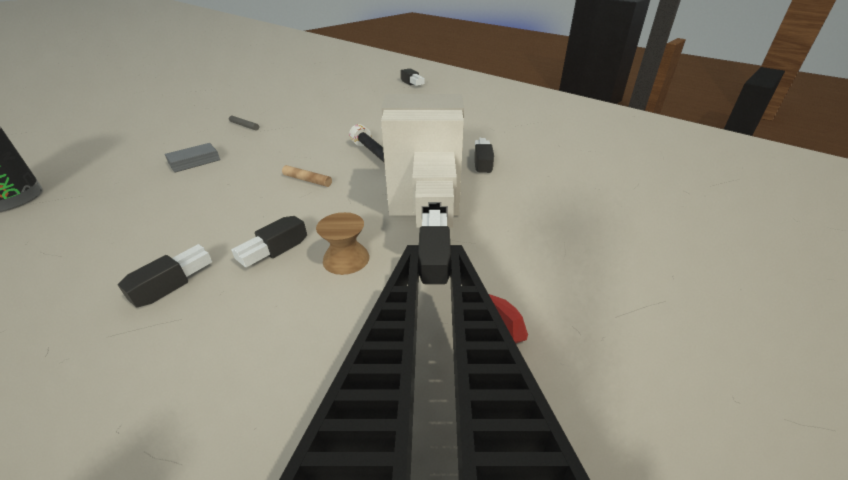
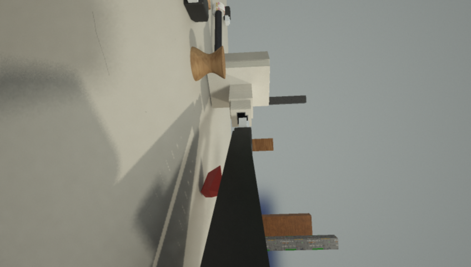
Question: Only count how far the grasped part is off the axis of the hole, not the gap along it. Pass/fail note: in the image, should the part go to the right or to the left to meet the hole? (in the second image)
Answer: To the left

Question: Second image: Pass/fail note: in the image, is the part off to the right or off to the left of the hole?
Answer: Off to the right
